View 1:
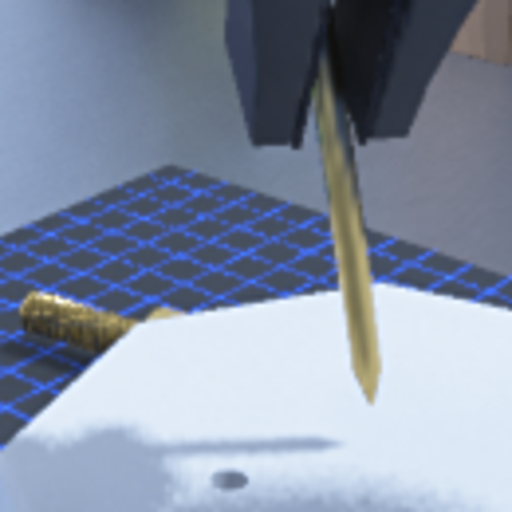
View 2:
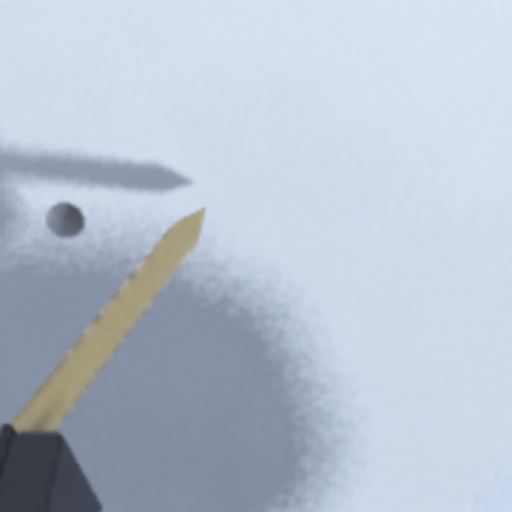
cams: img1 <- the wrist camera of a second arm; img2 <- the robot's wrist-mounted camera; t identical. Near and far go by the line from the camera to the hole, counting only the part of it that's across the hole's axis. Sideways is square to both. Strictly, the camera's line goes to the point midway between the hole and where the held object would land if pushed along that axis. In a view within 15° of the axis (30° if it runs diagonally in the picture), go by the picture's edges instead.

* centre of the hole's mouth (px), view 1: (228, 478)
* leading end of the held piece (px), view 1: (371, 405)
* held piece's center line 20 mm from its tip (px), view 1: (348, 231)
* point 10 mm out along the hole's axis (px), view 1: (228, 388)
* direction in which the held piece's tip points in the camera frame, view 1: [0.24, 0.72, 0.65]
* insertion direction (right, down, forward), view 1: [0.07, 0.80, 0.59]
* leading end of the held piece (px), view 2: (203, 209)
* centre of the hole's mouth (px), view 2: (64, 221)
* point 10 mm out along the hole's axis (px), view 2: (27, 271)
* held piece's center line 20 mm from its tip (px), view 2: (103, 337)
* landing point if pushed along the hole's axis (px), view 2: (215, 188)
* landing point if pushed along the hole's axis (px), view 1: (369, 444)
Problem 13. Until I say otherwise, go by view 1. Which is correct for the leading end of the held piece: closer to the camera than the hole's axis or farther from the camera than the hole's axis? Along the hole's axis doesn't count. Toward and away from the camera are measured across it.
farther
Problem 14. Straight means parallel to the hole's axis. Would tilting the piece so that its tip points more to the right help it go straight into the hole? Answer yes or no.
no
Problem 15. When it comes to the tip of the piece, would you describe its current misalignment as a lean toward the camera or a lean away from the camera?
Away
